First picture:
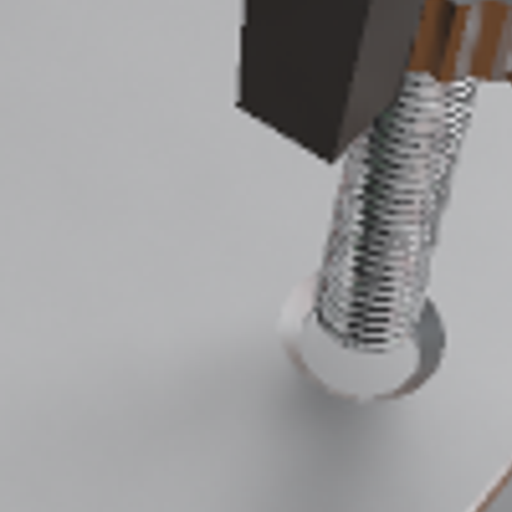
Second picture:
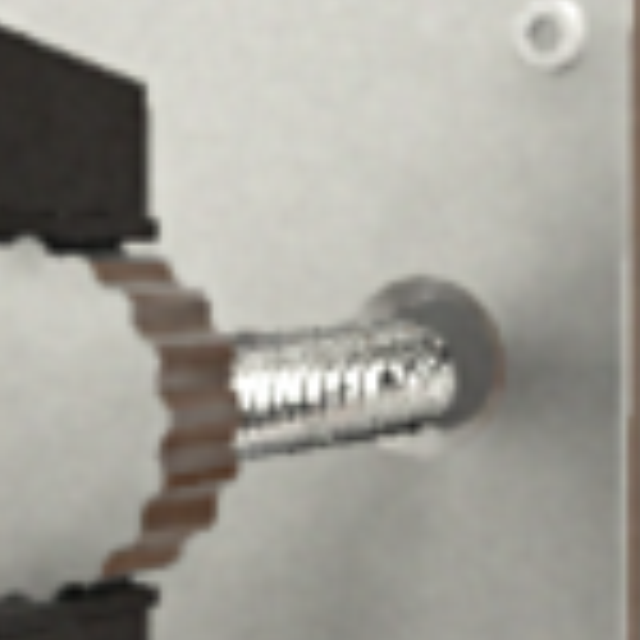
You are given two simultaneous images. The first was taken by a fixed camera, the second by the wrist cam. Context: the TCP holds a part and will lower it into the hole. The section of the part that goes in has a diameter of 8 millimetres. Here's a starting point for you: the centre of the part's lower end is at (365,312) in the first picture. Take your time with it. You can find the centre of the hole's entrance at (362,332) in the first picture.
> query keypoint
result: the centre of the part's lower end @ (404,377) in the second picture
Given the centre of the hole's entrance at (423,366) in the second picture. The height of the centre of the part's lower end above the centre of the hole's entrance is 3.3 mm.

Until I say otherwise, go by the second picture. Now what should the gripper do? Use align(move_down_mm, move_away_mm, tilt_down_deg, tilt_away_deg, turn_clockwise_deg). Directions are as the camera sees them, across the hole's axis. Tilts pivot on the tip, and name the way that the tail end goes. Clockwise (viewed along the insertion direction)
align(-0.6, 0.1, 0, 0, 0)
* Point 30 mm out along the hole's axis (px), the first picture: (420,86)
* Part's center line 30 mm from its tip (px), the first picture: (425,61)
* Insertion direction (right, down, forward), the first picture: [-0.05, 0.66, 0.75]
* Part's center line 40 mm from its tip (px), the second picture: (86,412)
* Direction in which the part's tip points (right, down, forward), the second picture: [0.39, -0.03, 0.92]
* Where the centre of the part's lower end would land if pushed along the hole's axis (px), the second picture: (425,374)
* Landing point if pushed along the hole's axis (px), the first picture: (359,337)
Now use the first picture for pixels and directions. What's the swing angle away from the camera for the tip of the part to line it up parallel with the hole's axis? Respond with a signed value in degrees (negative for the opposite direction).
0
